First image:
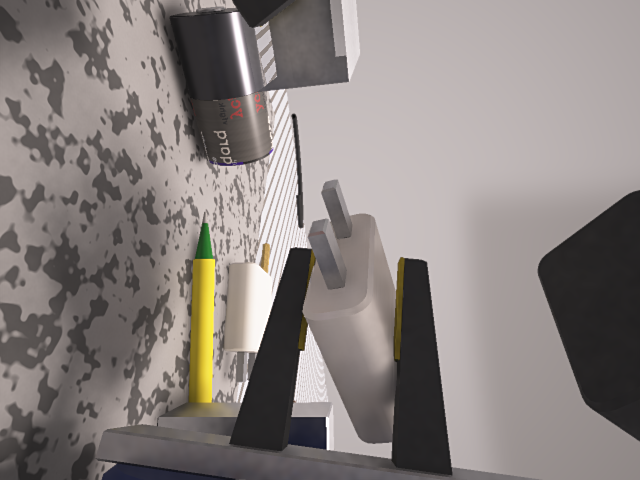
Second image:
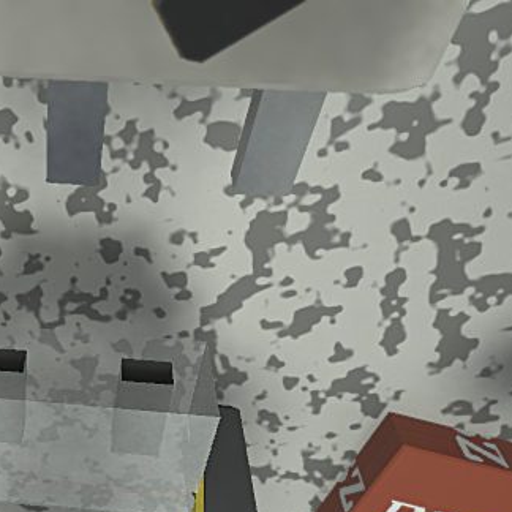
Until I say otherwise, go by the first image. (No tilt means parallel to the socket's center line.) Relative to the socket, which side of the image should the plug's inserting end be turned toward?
Right

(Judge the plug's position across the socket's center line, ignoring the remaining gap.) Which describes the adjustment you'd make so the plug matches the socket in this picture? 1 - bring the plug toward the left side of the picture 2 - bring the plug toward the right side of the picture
2

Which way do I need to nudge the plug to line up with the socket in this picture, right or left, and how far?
Right, 2.8 mm

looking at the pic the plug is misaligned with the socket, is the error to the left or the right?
to the left

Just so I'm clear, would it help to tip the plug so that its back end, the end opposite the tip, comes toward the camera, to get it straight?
No

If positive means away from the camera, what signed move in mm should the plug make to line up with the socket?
+8.8 mm

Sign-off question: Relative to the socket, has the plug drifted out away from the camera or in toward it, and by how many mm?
In toward the camera, 8.8 mm

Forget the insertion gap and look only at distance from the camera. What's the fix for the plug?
Move it away from the camera.
